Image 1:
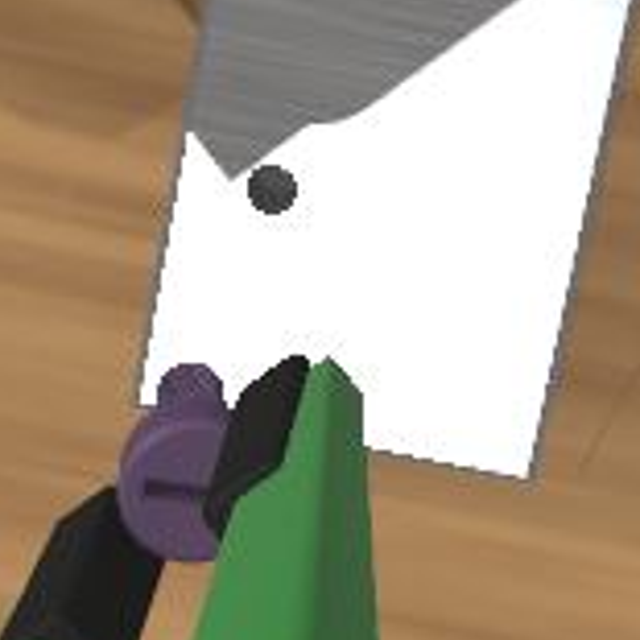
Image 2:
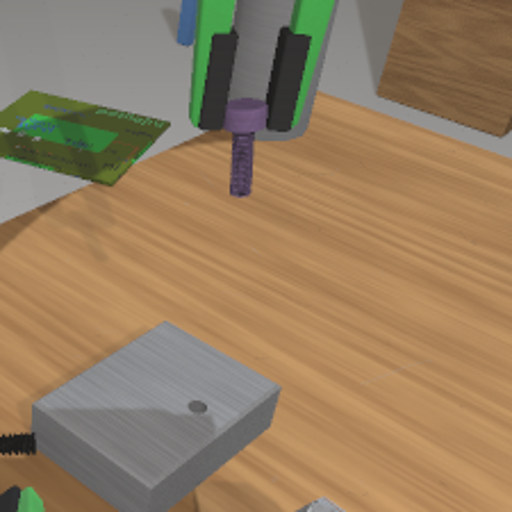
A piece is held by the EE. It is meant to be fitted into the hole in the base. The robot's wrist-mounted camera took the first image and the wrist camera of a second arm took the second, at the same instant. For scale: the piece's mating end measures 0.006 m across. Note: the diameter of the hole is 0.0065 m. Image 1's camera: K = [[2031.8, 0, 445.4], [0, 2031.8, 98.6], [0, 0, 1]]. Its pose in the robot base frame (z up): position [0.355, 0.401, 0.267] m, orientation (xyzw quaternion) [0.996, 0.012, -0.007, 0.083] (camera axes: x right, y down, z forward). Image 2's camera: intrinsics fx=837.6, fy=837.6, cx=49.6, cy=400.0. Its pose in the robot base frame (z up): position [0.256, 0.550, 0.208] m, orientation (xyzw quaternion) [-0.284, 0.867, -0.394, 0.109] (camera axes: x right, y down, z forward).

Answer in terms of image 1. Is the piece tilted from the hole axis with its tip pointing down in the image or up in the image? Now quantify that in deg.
Up, 1 degree
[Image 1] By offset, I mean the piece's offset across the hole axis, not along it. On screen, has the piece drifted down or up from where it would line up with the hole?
Down
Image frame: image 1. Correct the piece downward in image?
No
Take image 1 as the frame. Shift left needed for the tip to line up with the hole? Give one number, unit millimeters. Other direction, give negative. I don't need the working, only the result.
1
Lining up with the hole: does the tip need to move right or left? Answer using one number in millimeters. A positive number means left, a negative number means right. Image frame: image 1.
1
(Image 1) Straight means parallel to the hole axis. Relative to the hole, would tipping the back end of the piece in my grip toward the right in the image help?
No
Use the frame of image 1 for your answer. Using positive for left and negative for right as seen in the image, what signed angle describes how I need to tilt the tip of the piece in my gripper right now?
-9°
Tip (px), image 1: x=190, y=391
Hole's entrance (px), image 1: x=272, y=189
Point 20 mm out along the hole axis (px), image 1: x=254, y=226
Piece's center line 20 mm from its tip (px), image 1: x=194, y=474
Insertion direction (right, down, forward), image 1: [0.02, -0.17, 0.99]
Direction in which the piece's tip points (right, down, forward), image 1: [-0.14, -0.18, 0.97]
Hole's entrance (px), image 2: x=197, y=407
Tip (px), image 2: x=240, y=193
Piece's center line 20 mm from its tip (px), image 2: x=244, y=120
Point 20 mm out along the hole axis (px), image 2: x=207, y=360
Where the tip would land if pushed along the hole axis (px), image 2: x=197, y=404
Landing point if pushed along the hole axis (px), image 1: x=278, y=198
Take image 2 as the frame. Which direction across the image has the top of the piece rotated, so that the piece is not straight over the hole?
Left
